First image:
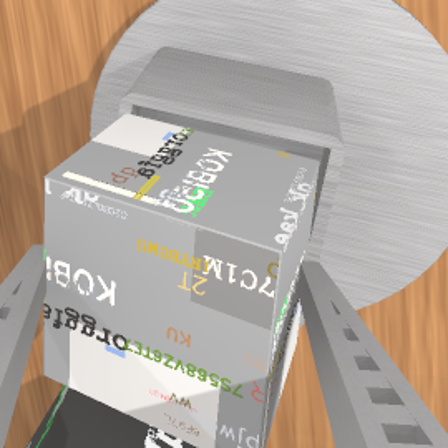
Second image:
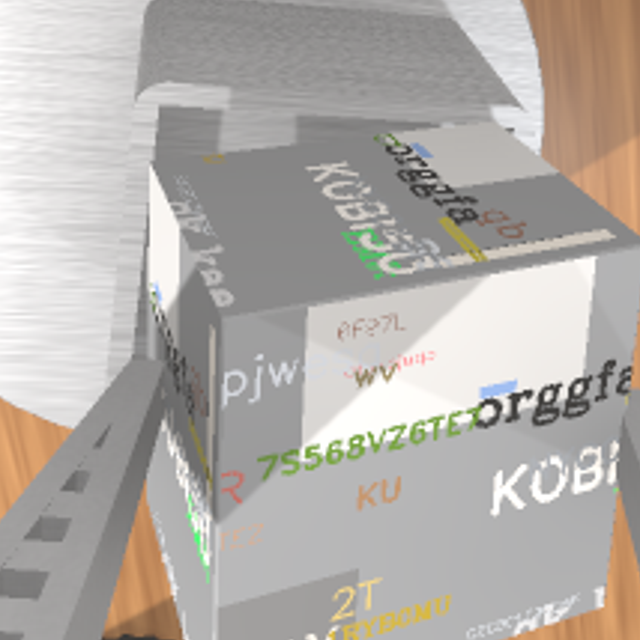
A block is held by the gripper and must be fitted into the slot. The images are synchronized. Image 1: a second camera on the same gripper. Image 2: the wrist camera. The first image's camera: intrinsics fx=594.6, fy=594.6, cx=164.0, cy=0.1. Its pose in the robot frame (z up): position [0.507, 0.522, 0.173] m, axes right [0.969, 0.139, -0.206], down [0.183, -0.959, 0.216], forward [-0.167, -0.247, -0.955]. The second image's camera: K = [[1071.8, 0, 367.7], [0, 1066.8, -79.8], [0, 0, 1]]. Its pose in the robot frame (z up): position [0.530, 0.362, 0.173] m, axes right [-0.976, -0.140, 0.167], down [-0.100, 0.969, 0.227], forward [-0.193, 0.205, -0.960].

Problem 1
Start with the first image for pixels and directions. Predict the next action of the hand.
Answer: Tilt the block's tail end 12° right, pivoting on its leading end. Twist it 5° clockwise, as seen from its tail end. Then guide it straight in.
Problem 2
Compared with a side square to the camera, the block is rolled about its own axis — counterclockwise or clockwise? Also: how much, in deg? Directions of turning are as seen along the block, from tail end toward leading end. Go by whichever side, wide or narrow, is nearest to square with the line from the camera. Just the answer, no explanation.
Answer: counterclockwise, 24°
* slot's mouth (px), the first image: x=213, y=213
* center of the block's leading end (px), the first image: x=209, y=224
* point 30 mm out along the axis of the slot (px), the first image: x=193, y=299
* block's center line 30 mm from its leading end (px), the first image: x=154, y=308
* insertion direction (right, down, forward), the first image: [0.21, -0.22, 0.95]
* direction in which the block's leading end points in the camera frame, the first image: [0.41, -0.20, 0.89]
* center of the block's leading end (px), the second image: x=324, y=302
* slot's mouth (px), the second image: x=318, y=278
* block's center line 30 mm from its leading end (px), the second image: x=422, y=457
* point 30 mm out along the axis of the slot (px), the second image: x=353, y=431
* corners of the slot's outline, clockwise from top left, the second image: x=159, y=105, x=514, y=128, x=459, y=431, x=124, y=429
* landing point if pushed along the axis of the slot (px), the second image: x=319, y=280
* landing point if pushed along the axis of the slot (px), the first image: x=212, y=212
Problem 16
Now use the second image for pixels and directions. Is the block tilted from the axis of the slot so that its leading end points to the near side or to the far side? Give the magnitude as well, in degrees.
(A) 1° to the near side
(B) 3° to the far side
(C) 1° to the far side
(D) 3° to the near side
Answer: D
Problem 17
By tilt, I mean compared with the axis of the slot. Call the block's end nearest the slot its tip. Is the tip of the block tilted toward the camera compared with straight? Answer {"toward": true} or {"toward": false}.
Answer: {"toward": true}
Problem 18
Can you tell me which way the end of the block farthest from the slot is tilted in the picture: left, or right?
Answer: Right
